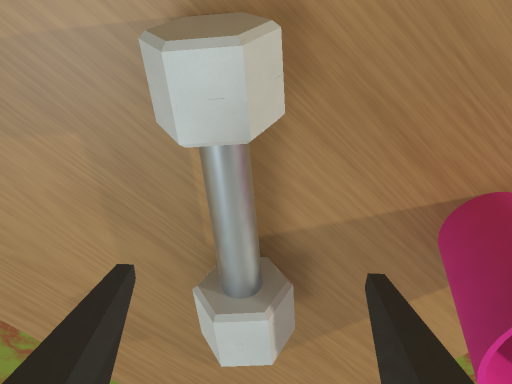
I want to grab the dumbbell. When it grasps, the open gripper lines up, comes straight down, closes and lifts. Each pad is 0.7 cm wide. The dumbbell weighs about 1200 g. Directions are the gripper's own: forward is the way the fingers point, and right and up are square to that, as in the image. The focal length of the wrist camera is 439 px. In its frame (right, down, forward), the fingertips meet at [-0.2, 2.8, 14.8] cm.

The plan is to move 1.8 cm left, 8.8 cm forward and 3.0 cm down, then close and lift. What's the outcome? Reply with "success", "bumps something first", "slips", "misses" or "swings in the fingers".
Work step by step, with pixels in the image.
Open fingertips: [148, 199] and [292, 205]
Their height above the table: 1.5 cm
Way in: clear.
The fingers overlap it by 2.3 cm from their tips.
Width at the pads: 2.4 cm
Once gripped, the pads press on it about 5° from head-on.
Weight: about 1200 g
Center of mass: [232, 212], 0.1 cm horizontally from the middle of where it's gripped
The pads can hold that.
Answer: success

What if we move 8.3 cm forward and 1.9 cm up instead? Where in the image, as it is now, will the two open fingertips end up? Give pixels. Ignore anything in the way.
[174, 120] and [338, 126]

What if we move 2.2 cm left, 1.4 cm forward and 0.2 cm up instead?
[81, 236] and [297, 245]

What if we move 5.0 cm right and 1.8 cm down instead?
[278, 313] and [495, 321]
